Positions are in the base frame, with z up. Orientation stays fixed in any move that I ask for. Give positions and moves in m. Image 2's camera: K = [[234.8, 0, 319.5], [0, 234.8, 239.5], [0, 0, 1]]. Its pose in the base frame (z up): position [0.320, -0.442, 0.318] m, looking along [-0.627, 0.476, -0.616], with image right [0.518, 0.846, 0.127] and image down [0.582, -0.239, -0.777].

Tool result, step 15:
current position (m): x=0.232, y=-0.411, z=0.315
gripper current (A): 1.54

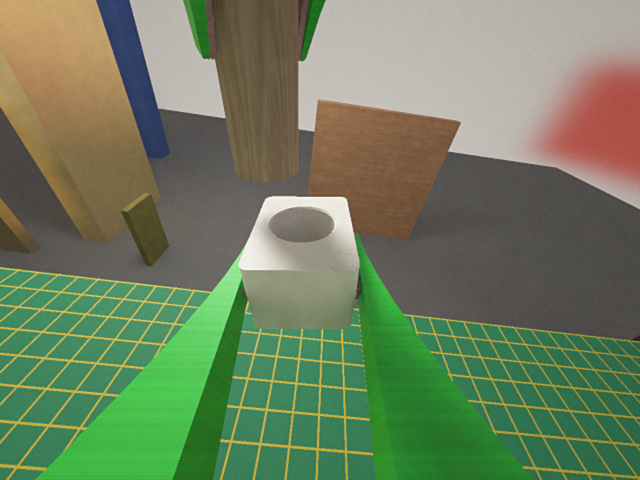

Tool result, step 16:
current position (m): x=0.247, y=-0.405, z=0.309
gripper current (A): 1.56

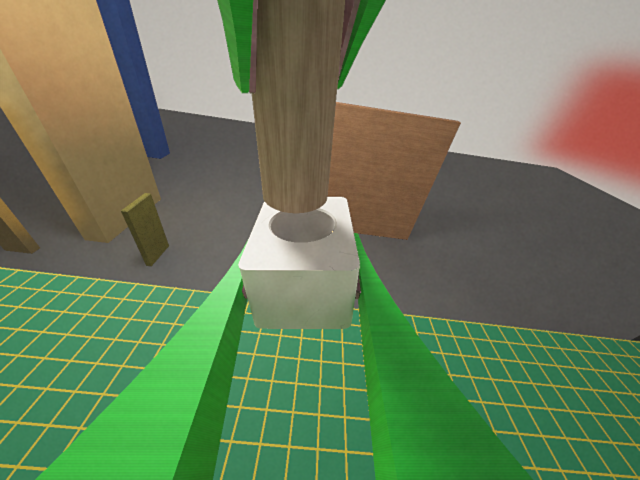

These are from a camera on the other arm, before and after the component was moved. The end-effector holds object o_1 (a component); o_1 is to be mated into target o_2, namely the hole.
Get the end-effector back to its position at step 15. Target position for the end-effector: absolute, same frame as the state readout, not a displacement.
x=0.232, y=-0.411, z=0.315
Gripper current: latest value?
1.56 A
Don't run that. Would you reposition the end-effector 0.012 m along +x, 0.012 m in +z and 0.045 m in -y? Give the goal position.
x=0.259, y=-0.450, z=0.321
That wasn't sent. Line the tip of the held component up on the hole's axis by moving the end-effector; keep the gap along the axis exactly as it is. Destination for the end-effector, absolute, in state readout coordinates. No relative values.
x=0.252, y=-0.405, z=0.310
